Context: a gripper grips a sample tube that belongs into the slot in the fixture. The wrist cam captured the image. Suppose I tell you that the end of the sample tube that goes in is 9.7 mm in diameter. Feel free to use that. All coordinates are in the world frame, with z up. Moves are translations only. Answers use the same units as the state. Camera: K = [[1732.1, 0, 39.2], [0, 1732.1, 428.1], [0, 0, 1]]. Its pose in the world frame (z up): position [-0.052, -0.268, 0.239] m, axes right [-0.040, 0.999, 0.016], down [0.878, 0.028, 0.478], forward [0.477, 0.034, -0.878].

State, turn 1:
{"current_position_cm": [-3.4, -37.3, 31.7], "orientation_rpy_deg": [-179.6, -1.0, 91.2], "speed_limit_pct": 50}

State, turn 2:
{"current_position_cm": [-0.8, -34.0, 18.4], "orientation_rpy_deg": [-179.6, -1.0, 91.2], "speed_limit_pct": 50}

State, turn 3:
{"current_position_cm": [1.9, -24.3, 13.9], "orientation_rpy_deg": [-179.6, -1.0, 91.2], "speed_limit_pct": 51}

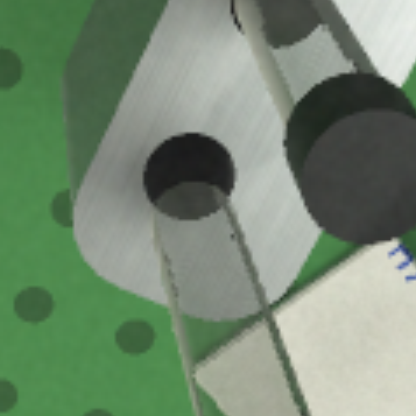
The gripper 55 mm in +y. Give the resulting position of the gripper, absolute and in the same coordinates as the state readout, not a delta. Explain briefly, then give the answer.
Now at [1.9, -24.3, 13.9]
Move by [0.0, 5.5, 0.0]
x: 1.9 + 0.0 = 1.9
y: -24.3 + 5.5 = -18.8
z: 13.9 + 0.0 = 13.9
=> [1.9, -18.8, 13.9]

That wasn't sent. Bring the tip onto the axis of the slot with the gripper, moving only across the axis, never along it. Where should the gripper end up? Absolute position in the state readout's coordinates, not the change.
[1.7, -24.3, 13.9]
